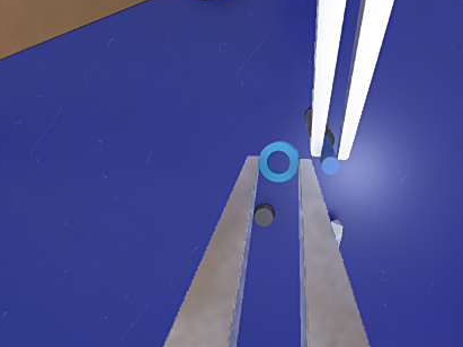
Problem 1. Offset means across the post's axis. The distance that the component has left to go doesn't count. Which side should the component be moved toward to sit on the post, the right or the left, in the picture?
right
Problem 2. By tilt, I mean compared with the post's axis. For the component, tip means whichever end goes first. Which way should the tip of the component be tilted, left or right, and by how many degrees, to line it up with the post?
Left, 4.7 degrees
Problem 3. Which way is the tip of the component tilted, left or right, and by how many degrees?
Right, 4.7 degrees
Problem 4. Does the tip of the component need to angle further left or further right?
Further left
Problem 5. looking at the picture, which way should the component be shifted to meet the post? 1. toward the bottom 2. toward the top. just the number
1
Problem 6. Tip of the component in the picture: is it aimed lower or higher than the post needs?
lower
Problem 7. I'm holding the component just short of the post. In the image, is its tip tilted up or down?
Down
